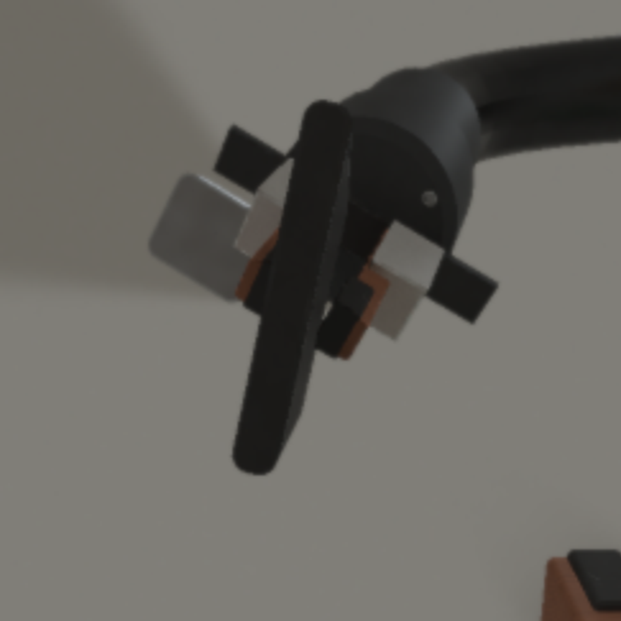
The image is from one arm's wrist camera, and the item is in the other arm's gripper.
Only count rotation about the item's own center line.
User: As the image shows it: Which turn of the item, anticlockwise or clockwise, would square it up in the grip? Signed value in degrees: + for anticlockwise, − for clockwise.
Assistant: -16.6
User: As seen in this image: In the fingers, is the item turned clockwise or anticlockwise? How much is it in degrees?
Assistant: 16.6° anticlockwise
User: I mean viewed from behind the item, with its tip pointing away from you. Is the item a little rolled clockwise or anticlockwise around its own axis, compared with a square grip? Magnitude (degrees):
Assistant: 16.6° clockwise
